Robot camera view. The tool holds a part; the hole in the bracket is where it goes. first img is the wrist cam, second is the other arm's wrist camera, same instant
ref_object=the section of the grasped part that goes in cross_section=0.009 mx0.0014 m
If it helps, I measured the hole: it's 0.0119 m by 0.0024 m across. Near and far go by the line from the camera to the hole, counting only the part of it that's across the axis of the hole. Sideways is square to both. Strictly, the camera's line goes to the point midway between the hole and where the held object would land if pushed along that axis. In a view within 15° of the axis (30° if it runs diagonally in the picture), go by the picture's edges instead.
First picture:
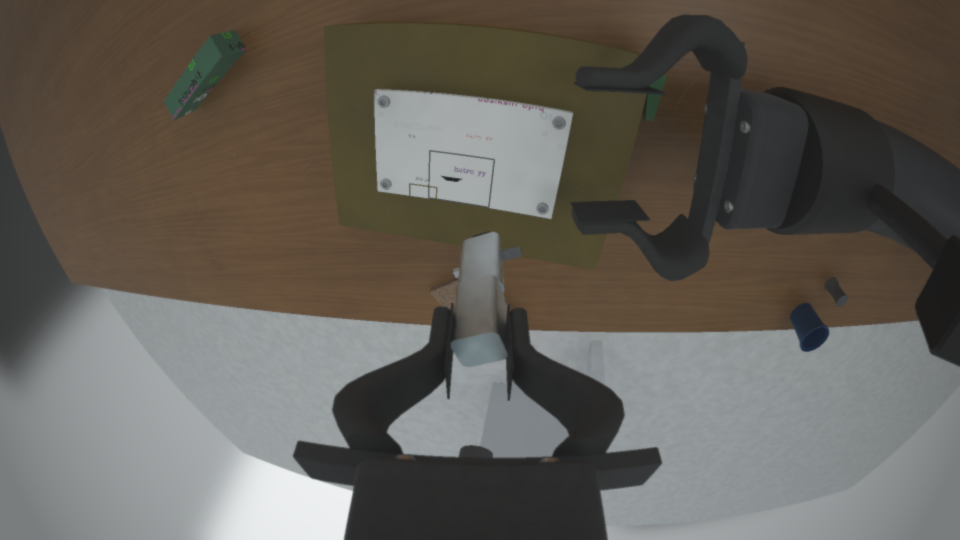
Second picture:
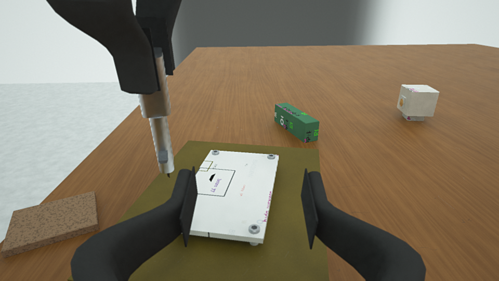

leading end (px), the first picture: [481, 234]
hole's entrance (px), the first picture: [451, 179]
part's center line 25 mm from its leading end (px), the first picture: [480, 262]
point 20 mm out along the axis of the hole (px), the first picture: [441, 196]
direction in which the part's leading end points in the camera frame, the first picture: [0.01, -0.59, 0.81]
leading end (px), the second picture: [168, 173]
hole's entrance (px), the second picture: [211, 177]
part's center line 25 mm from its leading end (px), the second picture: [162, 141]
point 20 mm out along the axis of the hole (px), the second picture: [210, 152]
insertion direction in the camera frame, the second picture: [0.01, 0.91, 0.42]
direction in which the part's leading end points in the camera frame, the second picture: [-0.01, 0.83, 0.56]
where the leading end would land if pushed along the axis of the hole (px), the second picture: [170, 190]
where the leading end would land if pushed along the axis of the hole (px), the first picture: [485, 221]
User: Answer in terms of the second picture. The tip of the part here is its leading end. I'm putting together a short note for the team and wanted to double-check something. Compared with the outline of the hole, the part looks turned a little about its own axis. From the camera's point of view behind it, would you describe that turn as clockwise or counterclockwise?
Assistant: Counterclockwise
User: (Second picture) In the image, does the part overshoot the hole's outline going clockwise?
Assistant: No.
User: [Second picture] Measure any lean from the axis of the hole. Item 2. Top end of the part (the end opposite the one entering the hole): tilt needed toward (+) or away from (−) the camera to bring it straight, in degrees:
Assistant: -10°
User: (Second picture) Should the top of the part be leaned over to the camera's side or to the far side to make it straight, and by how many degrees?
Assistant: To the far side, 10 degrees.
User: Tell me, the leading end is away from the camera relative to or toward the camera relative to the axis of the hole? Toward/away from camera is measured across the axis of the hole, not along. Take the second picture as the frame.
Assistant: toward
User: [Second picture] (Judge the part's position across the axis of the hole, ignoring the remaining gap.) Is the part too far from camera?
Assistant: No
